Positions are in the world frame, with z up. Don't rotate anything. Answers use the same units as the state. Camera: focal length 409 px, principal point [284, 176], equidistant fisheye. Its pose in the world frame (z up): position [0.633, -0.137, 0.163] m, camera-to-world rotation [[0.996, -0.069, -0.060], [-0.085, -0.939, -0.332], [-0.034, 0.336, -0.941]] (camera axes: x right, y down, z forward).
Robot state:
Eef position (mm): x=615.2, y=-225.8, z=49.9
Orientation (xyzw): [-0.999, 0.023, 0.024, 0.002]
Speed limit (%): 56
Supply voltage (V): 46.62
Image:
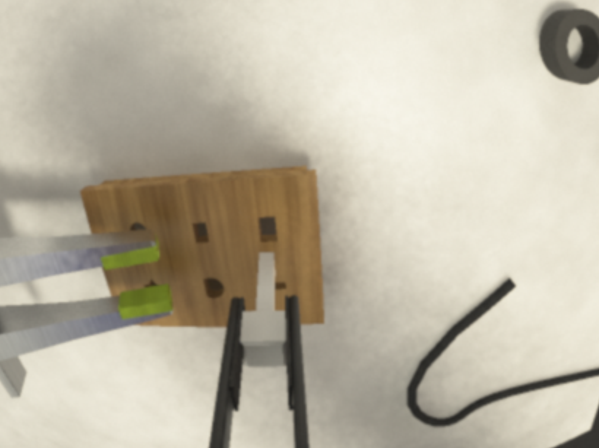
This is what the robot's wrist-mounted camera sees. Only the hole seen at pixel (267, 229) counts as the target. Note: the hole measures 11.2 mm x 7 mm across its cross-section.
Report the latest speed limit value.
56%
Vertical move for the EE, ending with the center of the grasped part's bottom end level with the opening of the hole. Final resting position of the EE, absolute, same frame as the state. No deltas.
x=615.2, y=-225.8, z=42.9
